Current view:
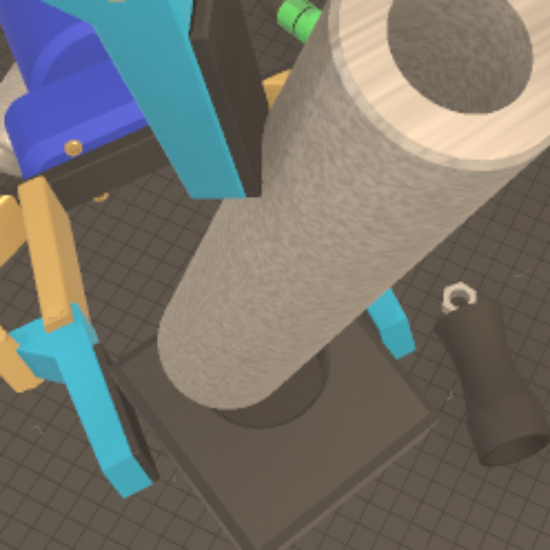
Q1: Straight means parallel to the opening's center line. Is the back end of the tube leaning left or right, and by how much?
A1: Right, 12.2°
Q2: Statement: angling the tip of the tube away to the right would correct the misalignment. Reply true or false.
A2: true
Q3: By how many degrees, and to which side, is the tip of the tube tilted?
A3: 12.2° to the left
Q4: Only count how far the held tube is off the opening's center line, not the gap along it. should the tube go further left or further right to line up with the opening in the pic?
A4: further right
